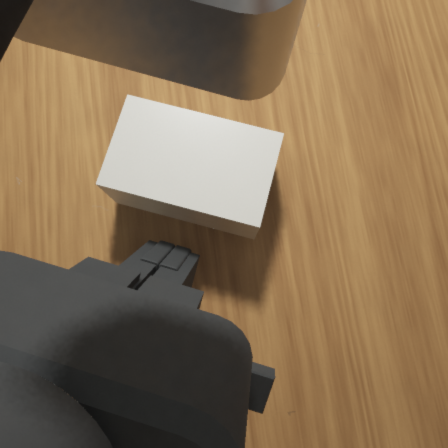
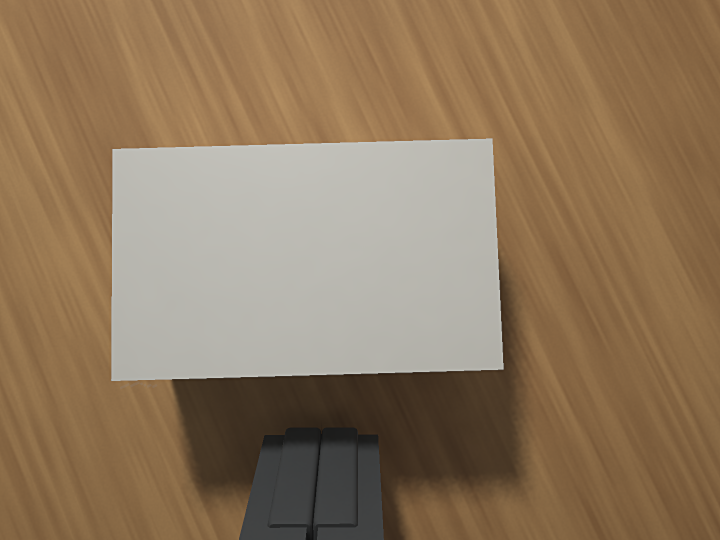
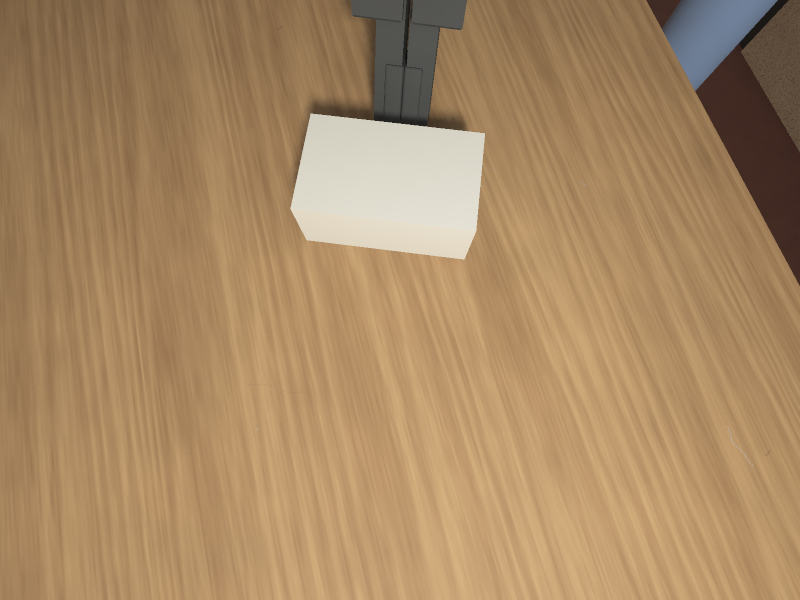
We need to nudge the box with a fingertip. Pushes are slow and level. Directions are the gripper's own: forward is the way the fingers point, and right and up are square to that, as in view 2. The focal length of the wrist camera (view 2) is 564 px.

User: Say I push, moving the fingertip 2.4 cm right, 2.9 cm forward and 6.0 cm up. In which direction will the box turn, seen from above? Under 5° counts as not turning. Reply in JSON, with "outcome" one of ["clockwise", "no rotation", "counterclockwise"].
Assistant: {"outcome": "counterclockwise"}

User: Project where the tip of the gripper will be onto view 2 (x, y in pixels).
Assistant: [407, 218]

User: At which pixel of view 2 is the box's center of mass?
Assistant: [312, 264]
